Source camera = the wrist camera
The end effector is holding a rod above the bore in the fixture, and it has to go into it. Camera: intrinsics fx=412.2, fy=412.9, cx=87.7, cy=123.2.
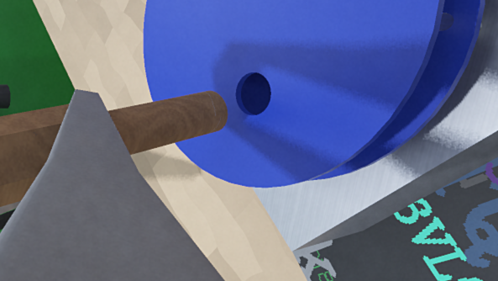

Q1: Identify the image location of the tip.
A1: (211, 111)
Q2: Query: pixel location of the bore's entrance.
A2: (252, 93)
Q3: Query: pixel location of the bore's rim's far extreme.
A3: (235, 94)
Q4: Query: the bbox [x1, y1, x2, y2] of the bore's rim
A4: [235, 72, 271, 115]
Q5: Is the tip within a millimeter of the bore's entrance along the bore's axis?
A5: No
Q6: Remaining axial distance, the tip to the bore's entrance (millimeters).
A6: 12.9 mm
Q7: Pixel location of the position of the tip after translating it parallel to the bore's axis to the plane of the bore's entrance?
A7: (235, 110)
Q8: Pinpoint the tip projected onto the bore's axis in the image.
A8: (227, 94)
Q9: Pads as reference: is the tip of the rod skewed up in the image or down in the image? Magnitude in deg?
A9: Up, 6°
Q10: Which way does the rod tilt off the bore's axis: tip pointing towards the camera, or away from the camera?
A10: Away
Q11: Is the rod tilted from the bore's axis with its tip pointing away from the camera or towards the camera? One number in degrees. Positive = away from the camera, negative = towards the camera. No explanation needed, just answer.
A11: 2
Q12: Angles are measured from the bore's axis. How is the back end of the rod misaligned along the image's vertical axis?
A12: Tilted down
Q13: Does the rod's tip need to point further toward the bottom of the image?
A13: Yes
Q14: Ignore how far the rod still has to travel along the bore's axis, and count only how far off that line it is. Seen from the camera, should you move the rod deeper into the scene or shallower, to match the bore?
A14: Shallower
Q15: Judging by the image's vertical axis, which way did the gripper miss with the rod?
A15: Down
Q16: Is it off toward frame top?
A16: No
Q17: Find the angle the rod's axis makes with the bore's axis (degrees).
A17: 8°
